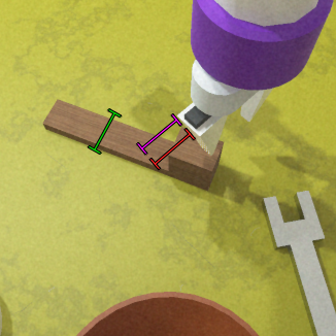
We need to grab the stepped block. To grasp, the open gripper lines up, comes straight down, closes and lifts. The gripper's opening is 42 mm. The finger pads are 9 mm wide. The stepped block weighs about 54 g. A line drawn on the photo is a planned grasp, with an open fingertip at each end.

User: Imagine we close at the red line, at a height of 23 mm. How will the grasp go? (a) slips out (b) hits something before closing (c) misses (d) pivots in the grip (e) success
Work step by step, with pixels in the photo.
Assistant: Open fingertips: (154, 163) and (189, 134)
Way in: clear.
The fingers overlap it by 21 mm from their tips.
They meet a corner or a slope.
That's too steep for friction to hold.
Answer: a
